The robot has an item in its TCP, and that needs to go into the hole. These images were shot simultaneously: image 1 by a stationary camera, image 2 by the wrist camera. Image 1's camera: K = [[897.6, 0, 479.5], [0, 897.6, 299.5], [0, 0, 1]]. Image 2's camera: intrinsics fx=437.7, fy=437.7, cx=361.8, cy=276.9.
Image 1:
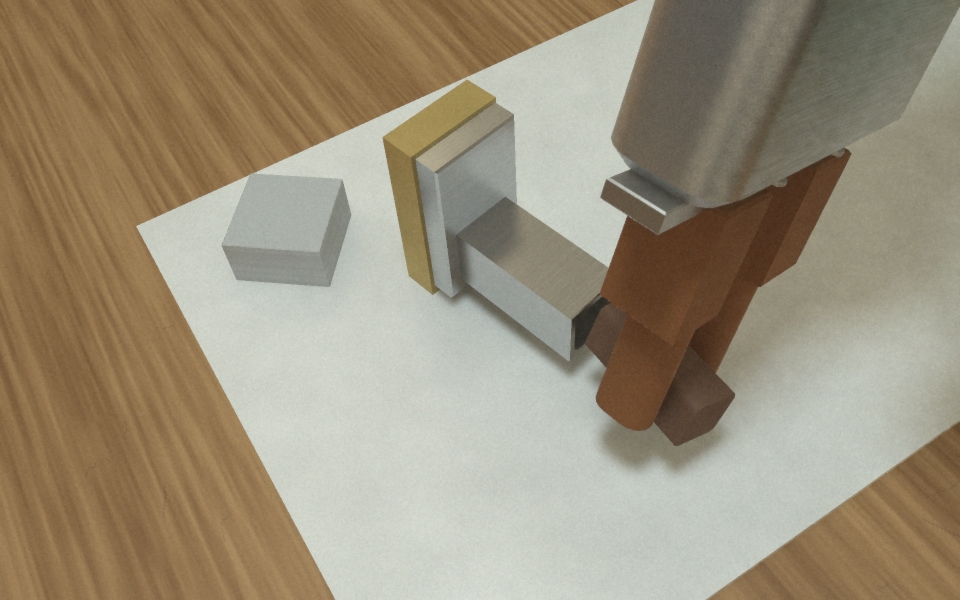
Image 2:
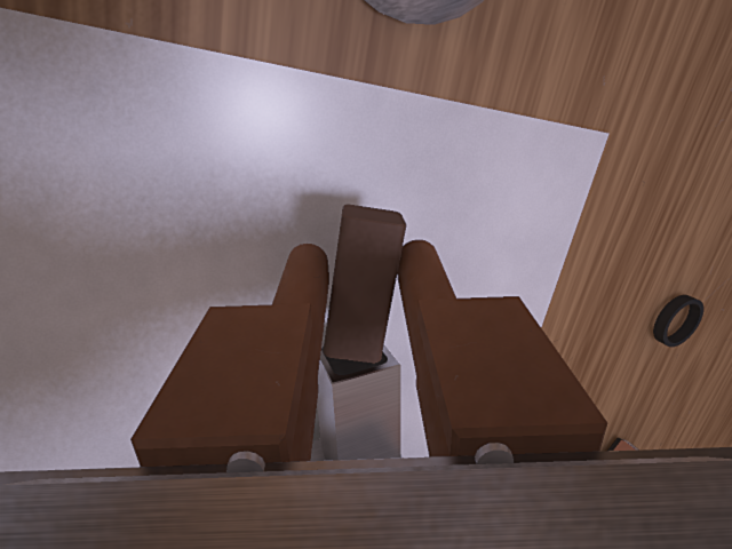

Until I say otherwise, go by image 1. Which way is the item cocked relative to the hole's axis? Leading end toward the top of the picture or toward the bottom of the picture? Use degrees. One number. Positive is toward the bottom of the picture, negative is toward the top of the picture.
-11

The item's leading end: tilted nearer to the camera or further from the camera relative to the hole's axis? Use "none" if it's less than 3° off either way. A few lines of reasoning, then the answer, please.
If it were straight, the item would be seen about 70° from end-on
It's seen about 65° from end-on
Its back end leans 70 - 65 = 5° nearer to the camera, so its leading end points further from the camera
Answer: Further

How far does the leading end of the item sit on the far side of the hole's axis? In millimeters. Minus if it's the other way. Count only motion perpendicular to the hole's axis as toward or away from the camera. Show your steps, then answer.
Image 1: leading end at (612, 319), hole at (594, 319)
Image 2: leading end at (352, 346), hole at (353, 353)
Let g be the gap along the axis, d the offset away from image 1's camera, and s the offset downward in image 1
s ≈ -3.6 mm
In image 1 it looks 5.0 mm out along the axis: 0.93 g + 0.36 d = 5.0
In image 2 it looks -0.5 mm across the axis (right is positive): -0.76 d + 0.65 s = -0.5
Solving: g = 6.3 mm, d = -2.4 mm
Answer: -2.4

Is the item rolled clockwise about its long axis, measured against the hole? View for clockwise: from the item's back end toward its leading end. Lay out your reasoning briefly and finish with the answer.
Across its leading end, its midline runs from (603, 338) to (622, 300)
Matched to the hole, that would run from (610, 335) to (614, 303)
So it's rolled about 21° clockwise
Answer: Yes

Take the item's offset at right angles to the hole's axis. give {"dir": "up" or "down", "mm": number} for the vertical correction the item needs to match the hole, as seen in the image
{"dir": "down", "mm": 3.6}

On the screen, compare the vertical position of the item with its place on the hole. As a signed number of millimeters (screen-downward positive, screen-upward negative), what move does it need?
+3.6 mm
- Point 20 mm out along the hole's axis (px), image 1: (639, 352)
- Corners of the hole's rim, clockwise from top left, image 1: (575, 319), (615, 284), (611, 319), (573, 353)
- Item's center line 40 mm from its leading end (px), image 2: (370, 235)
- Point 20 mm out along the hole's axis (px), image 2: (351, 305)
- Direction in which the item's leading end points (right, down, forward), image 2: [-0.15, 0.93, 0.35]
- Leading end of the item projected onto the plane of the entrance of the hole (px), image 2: (352, 361)
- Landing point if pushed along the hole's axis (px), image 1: (598, 309)

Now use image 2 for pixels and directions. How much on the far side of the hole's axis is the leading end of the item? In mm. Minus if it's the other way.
-4.3

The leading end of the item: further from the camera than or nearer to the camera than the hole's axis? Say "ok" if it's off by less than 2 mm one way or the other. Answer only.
Nearer
